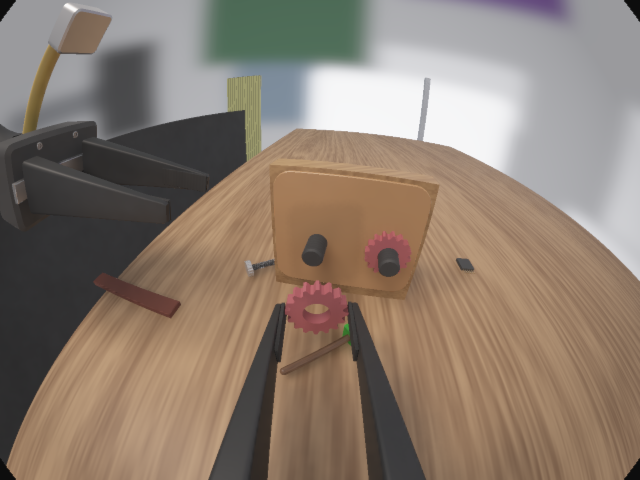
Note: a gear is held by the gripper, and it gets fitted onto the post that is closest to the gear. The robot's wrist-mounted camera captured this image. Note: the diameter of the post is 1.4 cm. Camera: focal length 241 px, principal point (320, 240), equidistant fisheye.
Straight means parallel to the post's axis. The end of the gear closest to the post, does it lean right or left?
It leans left.
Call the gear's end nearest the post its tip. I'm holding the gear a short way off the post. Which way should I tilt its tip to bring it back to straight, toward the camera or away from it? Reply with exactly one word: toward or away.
toward
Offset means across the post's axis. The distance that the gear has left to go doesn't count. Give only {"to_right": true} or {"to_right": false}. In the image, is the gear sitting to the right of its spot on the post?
{"to_right": true}
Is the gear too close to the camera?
No.
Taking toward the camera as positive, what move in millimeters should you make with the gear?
2.2 mm
